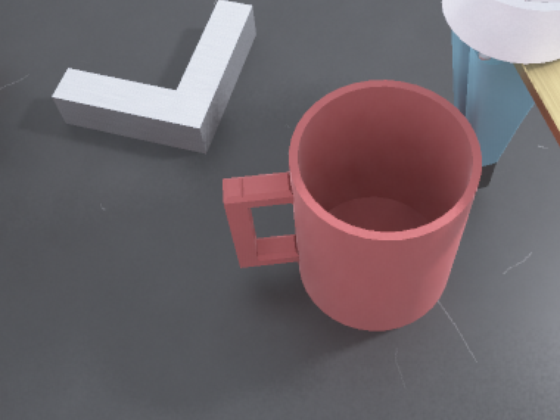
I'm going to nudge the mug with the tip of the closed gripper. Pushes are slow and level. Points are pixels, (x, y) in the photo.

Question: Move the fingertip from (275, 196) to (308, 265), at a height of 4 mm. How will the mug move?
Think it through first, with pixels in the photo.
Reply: In the photo, it goes mostly down.
The center of mass is at (364, 222). Projected to the push's height, it's at (361, 257).
The push's line passes left of the center of mass.
Pushing down, left of the center of mass, turns it counterclockwise.
Answer: It slides, and turns counterclockwise by about 30° (seen from above).
